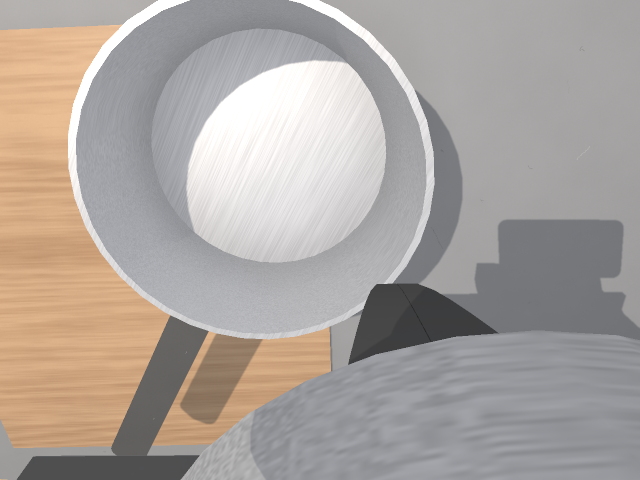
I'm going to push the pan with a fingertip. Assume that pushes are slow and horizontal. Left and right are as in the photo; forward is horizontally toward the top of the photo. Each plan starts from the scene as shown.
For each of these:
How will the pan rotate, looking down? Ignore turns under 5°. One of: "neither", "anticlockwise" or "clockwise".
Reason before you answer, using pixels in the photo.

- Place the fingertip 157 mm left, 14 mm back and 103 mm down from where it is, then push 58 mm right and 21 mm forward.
Center of mass: (259, 177)
Path: (40, 209) to (151, 168)
Looking along the push, its line passes 28 mm left of the center of mass.
Pushing on the left turns it clockwise.
Answer: clockwise

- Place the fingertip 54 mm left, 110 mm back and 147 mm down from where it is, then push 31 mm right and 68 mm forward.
Center of mass: (259, 177)
Path: (269, 323) to (315, 229)
Looking along the push, its line passes 42 mm right of the center of mass.
Pushing on the right turns it counterclockwise.
Answer: anticlockwise
